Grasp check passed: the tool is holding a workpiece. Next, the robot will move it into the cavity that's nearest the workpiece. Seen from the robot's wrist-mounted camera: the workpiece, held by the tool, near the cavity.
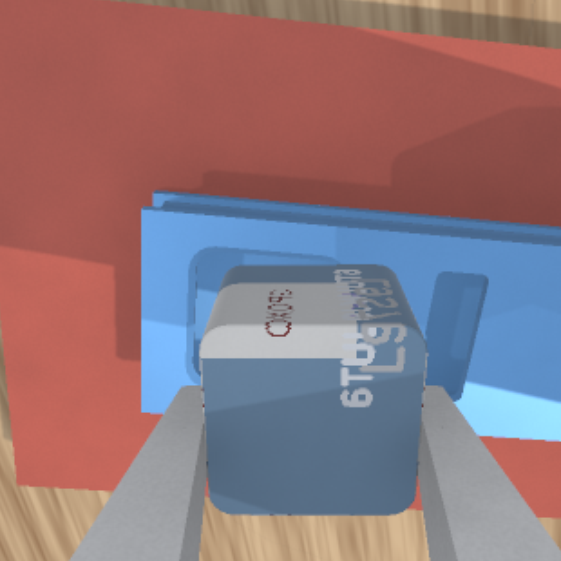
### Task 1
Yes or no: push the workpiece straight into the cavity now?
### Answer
No. Tilt the workpiece's tail end 2° away from the camera, pivoting on its leading end. Twist it 6° clockwise, as seen from its tail end. Move the workpiece 11.6 mm left and 10.2 mm away from the camera. Then guide it straight in.
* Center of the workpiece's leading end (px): (309, 346)
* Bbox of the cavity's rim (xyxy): [191, 251, 342, 391]
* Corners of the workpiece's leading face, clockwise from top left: (220, 264), (400, 264), (390, 421), (228, 421)
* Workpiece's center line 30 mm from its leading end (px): (312, 407)
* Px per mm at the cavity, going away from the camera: 3.1
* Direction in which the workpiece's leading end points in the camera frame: [0.01, -0.40, 0.92]
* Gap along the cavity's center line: 37.0 mm
